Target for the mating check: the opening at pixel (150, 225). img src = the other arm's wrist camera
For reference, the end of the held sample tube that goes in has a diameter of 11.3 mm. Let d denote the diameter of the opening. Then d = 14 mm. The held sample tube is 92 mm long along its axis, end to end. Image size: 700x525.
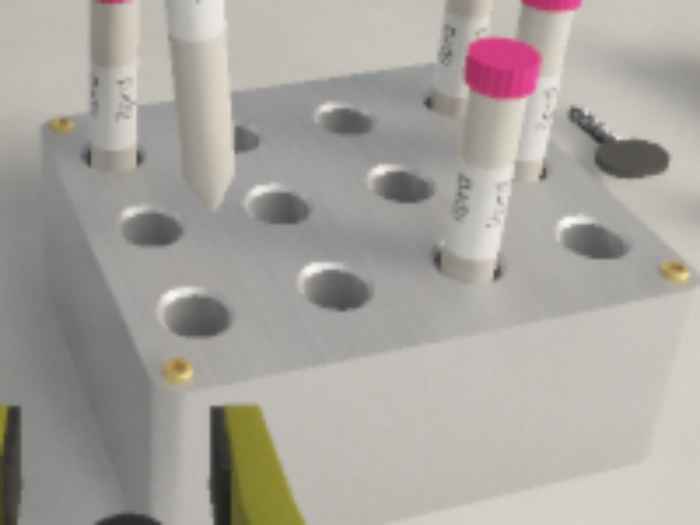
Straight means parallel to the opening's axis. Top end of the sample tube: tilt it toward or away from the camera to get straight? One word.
away
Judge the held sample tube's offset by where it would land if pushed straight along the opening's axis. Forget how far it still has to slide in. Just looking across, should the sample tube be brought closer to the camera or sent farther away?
farther away
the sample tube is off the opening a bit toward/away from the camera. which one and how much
toward, 6 mm
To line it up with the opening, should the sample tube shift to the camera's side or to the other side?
the other side
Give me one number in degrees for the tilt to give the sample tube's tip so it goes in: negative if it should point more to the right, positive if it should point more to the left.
+6°
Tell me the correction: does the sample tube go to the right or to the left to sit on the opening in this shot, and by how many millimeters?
To the left, 13 millimeters
